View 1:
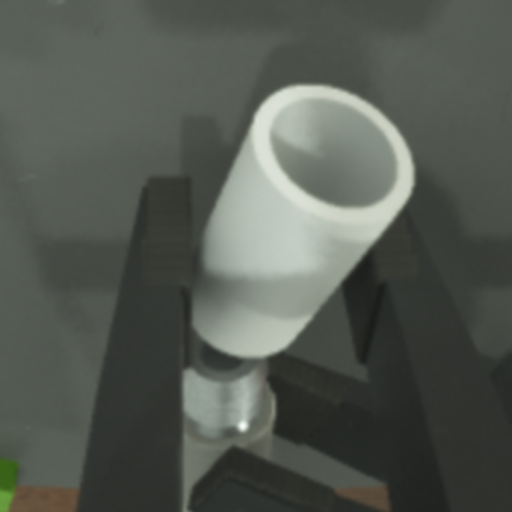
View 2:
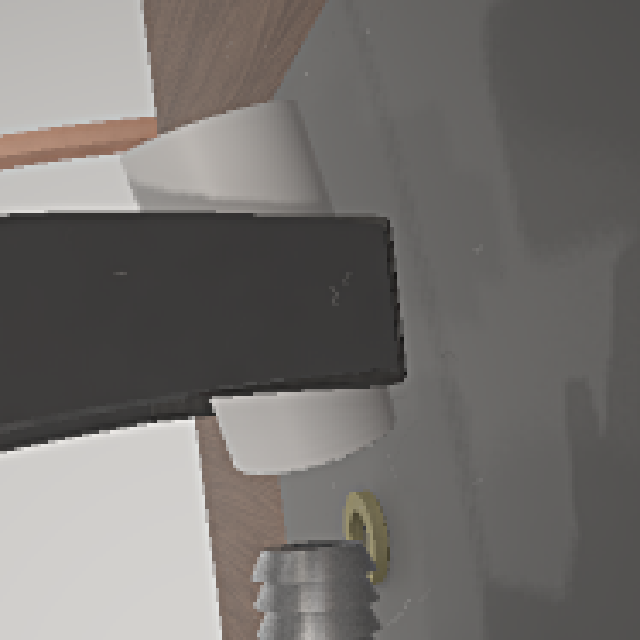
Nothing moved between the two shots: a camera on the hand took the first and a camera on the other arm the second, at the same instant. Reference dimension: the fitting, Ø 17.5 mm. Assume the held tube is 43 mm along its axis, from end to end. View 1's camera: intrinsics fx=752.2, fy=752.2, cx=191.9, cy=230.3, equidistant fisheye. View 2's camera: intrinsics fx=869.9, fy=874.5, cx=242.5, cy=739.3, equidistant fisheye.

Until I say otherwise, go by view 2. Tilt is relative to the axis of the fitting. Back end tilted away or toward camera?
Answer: toward
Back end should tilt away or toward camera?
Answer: away
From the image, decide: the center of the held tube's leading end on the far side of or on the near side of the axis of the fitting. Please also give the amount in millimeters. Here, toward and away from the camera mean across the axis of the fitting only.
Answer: Near side, 3.0 mm
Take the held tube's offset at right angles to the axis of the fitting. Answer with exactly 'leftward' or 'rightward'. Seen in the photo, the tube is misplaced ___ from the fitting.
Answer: rightward
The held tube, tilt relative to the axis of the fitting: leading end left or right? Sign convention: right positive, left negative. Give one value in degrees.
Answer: 12
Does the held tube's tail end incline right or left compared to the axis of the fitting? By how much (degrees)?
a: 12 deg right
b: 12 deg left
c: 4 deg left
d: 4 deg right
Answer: b
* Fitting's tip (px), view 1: (223, 353)
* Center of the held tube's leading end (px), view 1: (243, 298)
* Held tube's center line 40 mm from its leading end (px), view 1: (327, 163)
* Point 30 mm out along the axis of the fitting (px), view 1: (226, 233)
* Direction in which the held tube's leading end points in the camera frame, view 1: [-0.22, 0.52, 0.83]
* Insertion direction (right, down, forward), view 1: [0.01, 0.75, 0.66]
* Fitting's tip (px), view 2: (312, 545)
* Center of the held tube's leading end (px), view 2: (315, 440)
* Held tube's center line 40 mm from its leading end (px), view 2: (215, 149)
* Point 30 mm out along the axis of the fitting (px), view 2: (291, 327)
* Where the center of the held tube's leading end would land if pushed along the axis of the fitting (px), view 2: (324, 546)
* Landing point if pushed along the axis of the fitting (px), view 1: (240, 350)
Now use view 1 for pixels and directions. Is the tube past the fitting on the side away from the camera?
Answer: Yes
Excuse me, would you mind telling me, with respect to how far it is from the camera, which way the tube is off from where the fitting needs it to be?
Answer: Too far from the camera
